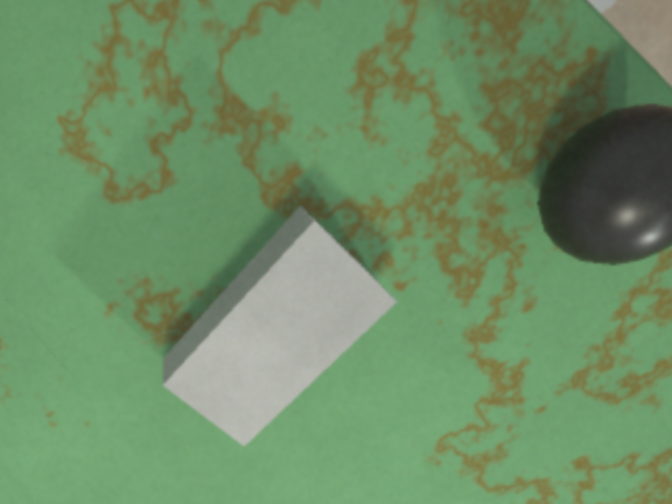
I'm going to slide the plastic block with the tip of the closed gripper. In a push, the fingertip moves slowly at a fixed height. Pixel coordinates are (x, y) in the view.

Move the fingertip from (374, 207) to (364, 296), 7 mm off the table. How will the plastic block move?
It slides, and turns clockwise by about 20° (seen from above).
